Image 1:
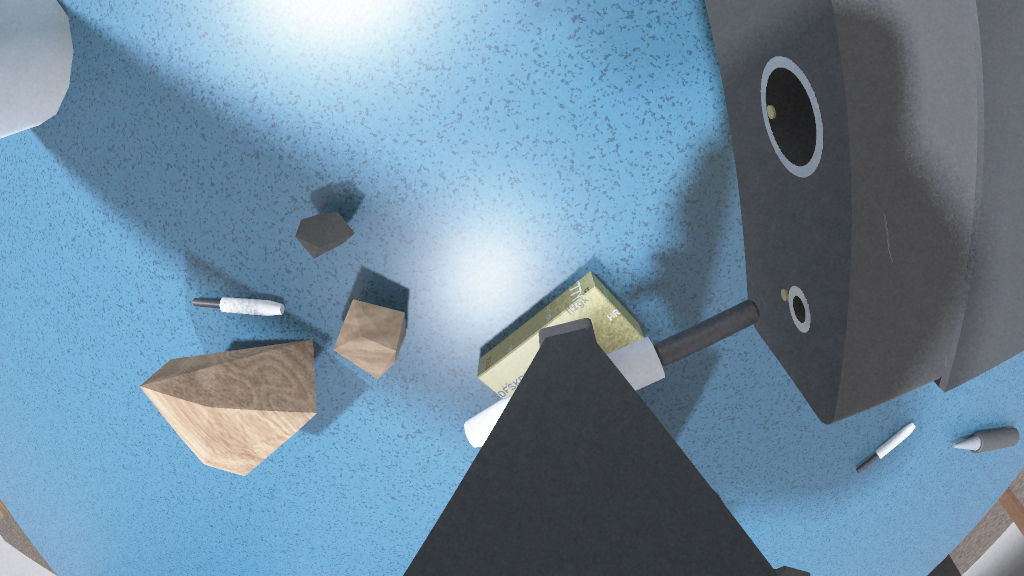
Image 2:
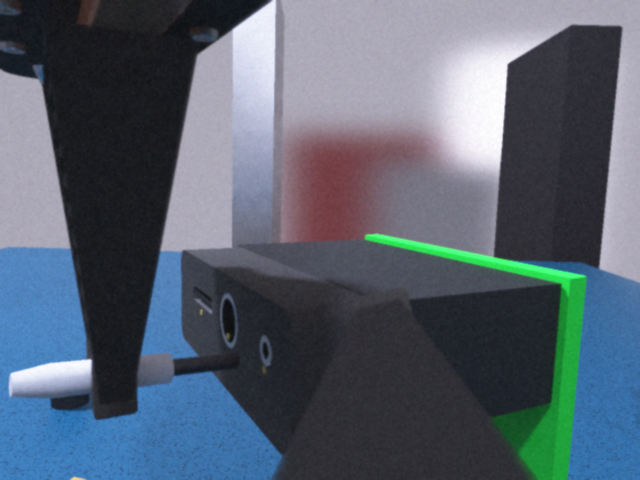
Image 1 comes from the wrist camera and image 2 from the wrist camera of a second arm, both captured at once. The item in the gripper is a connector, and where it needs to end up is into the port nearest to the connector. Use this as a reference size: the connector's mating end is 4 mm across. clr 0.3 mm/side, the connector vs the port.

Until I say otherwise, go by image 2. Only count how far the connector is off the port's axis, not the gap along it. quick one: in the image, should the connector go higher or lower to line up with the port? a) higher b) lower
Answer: a

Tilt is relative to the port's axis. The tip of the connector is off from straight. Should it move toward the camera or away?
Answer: toward

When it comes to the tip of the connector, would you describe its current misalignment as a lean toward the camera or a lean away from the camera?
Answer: Away

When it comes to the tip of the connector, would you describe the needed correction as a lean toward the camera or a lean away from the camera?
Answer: Toward

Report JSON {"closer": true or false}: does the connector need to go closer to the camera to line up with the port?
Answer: {"closer": true}

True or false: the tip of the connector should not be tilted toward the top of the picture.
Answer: False

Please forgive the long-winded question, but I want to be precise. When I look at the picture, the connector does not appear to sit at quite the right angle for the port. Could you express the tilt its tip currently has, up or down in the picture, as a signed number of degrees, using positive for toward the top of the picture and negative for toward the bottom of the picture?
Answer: -2°
